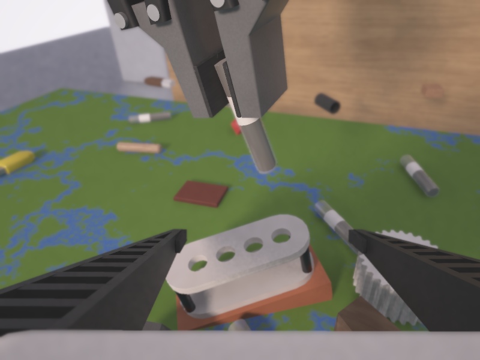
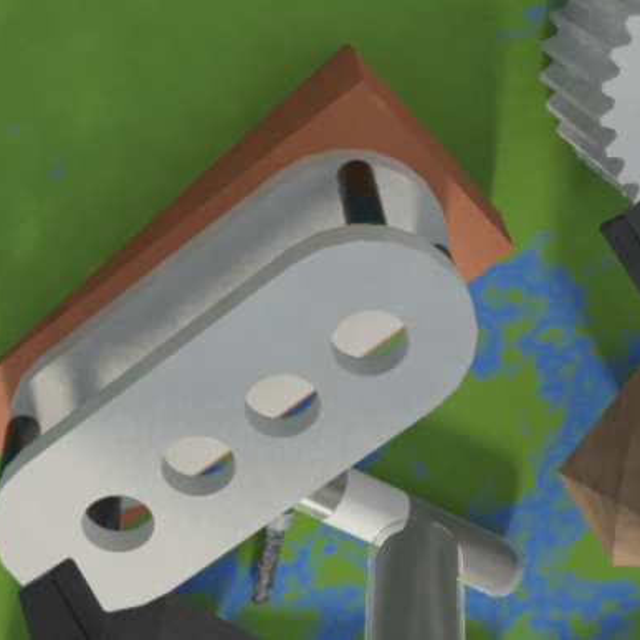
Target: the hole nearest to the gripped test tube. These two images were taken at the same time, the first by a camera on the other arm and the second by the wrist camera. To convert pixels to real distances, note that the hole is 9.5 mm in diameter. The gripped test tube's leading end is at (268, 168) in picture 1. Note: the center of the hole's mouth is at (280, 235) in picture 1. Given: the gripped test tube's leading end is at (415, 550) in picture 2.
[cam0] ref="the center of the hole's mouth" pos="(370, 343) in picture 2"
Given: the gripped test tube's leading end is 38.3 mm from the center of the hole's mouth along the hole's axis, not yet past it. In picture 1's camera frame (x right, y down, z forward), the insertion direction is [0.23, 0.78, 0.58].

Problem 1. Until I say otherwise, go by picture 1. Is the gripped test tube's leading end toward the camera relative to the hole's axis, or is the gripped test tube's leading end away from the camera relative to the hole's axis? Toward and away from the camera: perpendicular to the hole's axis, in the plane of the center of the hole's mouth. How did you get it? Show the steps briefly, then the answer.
Picture 1: tip at (268, 168), hole at (280, 235)
Picture 2: tip at (415, 550), hole at (370, 343)
Let g be the gap along the axis, d the offset away from picture 1's camera, and s the offset to the right in picture 1
s ≈ 1.0 mm
In picture 1 it looks 27.6 mm out along the axis: 0.69 g + 0.72 d = 27.6
In picture 2 it looks 20.1 mm out along the axis: 0.56 g - 0.78 d - 0.29 s = 20.1
Solving: g = 38.5 mm, d = 1.5 mm
Final answer: Away
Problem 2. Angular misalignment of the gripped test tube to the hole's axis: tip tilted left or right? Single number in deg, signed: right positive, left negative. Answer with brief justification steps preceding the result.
Tip at (268, 168)
30 mm back along its center line: (242, 101)
If it were straight, that would be at (252, 100)
The difference has a component of 10.7 px left
At about 2.79 px/mm, that's 10.7 / 2.79 = 3.8 mm
Its tail end leans asin(3.8 / 30) = 7° that way, so its tip points right
Final answer: 7
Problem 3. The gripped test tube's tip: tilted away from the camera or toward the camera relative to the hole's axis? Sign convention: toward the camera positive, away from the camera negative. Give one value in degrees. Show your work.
If it were straight, the gripped test tube would be seen about 56° from end-on
It's seen about 60° from end-on
Its tail end leans 60 - 56 = 4° away from the camera, so its tip points toward the camera
Final answer: 4
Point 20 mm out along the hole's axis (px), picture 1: (273, 204)
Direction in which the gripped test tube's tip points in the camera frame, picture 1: [0.36, 0.79, 0.50]
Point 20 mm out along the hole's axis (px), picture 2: (390, 447)
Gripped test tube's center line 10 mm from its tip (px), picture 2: (414, 626)
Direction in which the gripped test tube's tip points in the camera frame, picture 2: [0.12, -0.47, 0.88]
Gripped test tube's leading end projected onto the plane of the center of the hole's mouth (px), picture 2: (370, 331)
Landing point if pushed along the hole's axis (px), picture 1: (282, 232)
